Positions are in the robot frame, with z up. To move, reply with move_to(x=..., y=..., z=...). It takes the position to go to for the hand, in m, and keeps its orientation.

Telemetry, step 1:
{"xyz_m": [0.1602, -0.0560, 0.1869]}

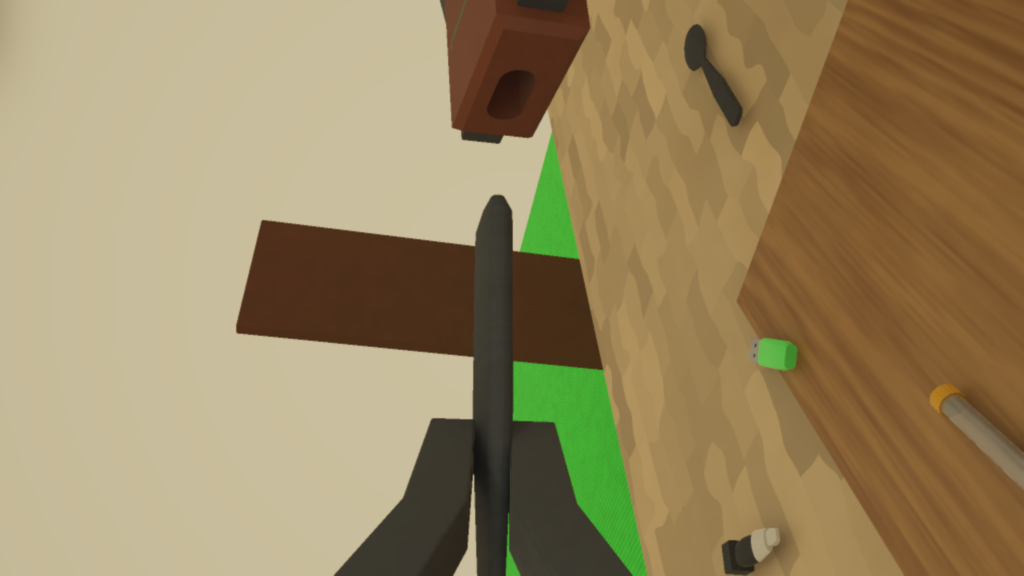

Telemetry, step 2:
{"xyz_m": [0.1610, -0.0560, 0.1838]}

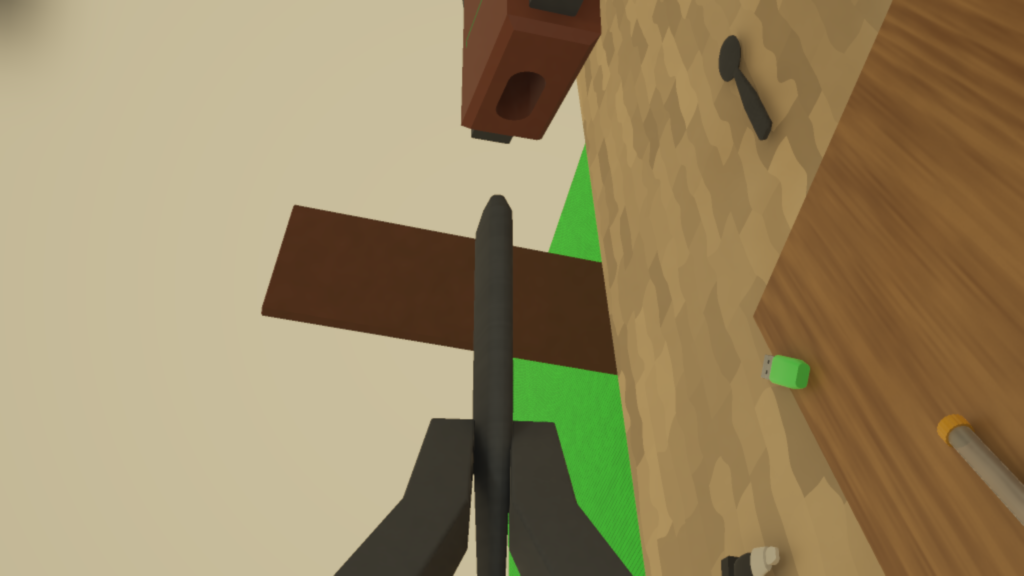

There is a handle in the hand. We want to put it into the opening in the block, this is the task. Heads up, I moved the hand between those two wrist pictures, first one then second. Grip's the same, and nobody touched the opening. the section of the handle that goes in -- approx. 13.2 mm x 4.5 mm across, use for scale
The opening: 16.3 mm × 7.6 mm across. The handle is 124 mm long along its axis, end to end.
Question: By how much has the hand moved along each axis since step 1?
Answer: [0.0008, 0.0000, -0.0031]

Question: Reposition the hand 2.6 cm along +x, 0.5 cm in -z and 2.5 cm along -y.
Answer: move_to(x=0.1870, y=-0.0810, z=0.1788)
